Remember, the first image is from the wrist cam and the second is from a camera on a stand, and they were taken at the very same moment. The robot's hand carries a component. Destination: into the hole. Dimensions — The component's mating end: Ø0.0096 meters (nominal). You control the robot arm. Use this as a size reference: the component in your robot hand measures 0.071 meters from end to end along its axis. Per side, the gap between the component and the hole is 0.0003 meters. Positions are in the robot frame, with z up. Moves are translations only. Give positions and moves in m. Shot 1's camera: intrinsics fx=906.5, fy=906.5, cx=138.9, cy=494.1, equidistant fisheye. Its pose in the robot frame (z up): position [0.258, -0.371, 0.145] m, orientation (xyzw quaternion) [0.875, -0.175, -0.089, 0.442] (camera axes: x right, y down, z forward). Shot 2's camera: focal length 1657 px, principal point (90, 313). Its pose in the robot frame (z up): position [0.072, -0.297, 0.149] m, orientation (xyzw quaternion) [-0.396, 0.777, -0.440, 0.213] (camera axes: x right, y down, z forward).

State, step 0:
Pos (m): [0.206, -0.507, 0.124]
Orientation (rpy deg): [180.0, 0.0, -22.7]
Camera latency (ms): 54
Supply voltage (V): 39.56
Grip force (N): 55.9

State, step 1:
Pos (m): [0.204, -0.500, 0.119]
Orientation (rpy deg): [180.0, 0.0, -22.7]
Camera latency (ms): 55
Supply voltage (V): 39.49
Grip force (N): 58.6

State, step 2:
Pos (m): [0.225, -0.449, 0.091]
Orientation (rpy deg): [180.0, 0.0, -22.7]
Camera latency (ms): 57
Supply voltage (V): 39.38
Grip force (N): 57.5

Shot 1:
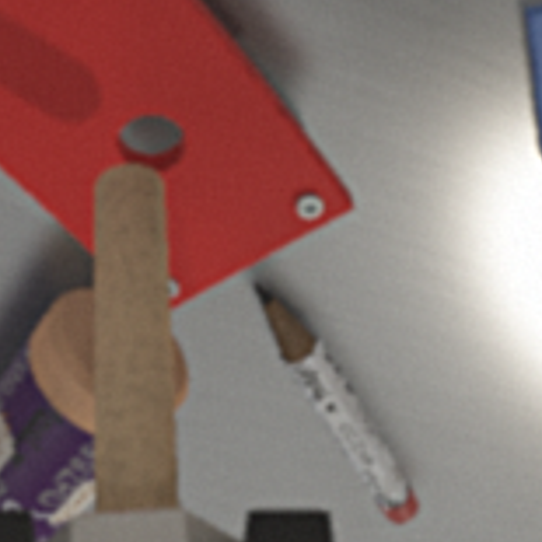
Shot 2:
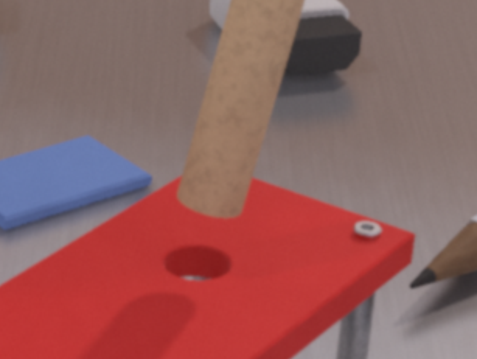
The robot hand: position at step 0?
[0.206, -0.507, 0.124]
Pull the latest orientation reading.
[180.0, 0.0, -22.7]
